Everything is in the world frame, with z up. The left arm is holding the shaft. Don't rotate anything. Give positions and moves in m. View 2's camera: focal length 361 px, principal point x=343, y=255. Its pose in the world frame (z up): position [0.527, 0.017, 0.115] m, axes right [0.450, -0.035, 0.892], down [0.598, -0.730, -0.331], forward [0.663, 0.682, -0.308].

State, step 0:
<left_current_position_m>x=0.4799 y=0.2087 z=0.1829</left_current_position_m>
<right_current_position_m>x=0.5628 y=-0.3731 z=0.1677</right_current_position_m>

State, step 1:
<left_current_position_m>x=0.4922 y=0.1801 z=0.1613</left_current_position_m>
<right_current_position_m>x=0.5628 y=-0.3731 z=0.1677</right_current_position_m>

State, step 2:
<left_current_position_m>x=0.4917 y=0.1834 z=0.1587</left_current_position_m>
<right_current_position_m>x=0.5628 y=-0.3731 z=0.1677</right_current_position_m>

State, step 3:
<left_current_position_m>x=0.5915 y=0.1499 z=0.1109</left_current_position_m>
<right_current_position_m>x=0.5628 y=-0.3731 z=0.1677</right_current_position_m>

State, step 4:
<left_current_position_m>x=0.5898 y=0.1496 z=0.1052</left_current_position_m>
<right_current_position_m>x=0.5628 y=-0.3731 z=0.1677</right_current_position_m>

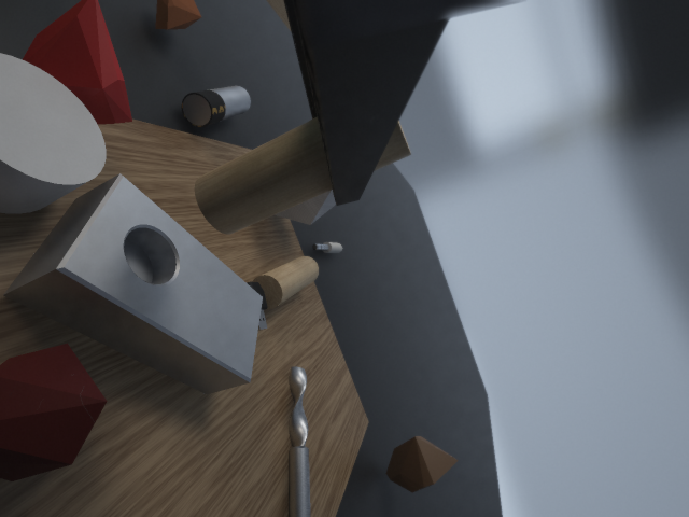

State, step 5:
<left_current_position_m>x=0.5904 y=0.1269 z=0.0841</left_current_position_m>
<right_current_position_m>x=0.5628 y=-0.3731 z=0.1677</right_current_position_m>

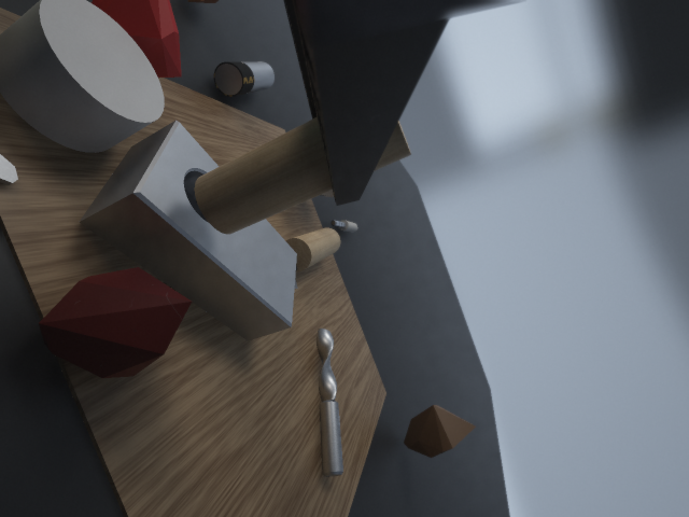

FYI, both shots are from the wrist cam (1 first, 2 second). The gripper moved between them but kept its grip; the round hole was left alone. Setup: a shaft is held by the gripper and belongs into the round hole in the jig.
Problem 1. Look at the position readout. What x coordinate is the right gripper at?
0.5628 m
